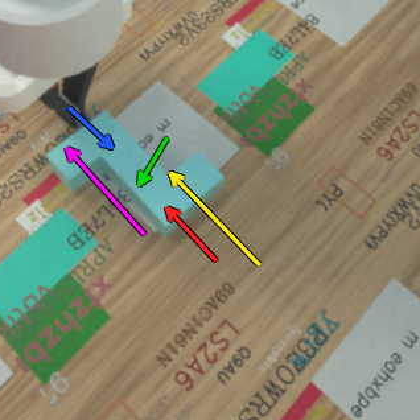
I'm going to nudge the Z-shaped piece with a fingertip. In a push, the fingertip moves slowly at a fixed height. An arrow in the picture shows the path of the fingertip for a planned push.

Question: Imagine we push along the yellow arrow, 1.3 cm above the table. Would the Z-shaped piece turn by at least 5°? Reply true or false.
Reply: true
